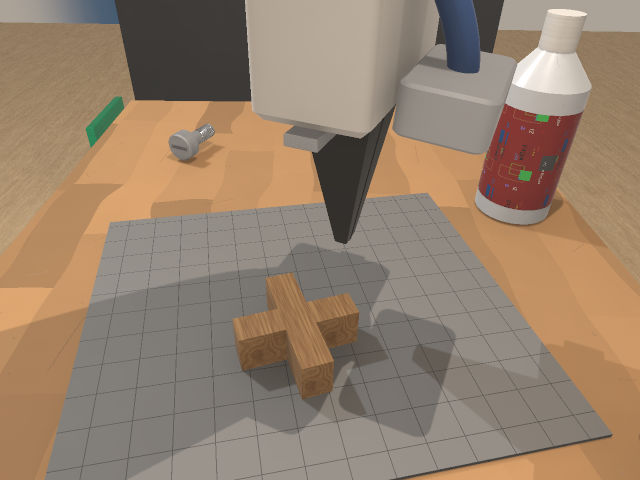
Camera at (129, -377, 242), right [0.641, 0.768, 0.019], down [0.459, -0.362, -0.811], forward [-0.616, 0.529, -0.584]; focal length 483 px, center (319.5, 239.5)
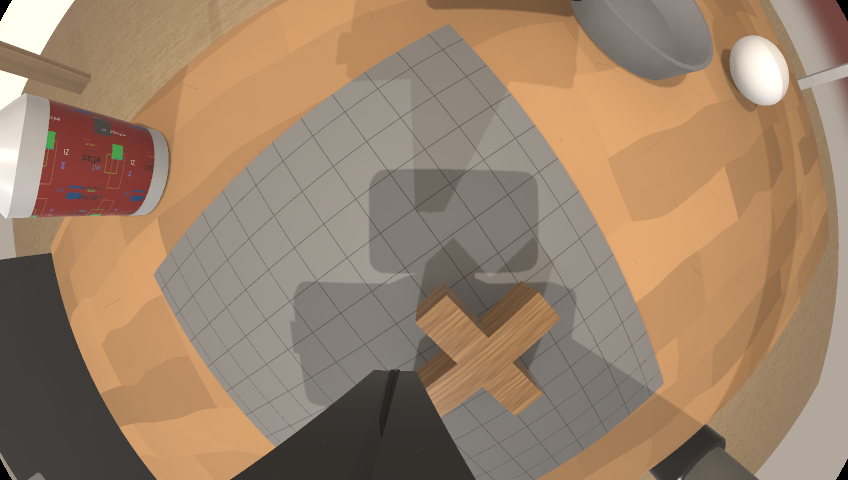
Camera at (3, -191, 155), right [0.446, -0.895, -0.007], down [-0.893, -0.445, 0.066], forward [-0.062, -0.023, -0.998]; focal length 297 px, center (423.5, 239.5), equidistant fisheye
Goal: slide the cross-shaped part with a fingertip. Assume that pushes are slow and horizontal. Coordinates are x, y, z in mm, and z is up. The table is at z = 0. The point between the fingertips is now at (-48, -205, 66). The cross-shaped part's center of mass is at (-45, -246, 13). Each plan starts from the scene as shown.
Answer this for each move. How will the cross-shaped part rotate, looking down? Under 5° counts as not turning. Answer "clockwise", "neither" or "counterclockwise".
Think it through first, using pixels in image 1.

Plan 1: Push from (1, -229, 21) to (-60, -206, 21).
Center of mass: (296, 330)
Path: (366, 351) to (329, 284)
Looking along the push, its line passes 32 mm right of the center of mass.
Pushing on the right turns it counterclockwise.
Answer: counterclockwise

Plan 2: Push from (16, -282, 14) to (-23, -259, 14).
Center of mass: (296, 330)
Path: (313, 427) to (301, 361)
Looking along the push, its line passes 1 mm left of the center of mass.
That leaves almost no lever to turn it.
Answer: neither

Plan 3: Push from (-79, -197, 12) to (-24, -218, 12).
Center of mass: (296, 330)
Path: (320, 275) to (350, 330)
Looking along the push, its line passes 34 mm left of the center of mass.
Pushing on the left turns it clockwise.
Answer: clockwise

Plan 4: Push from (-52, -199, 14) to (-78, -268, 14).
Center of mass: (296, 330)
Path: (343, 292) to (239, 315)
Looking along the push, its line passes 24 mm right of the center of mass.
Pushing on the right turns it counterclockwise.
Answer: counterclockwise
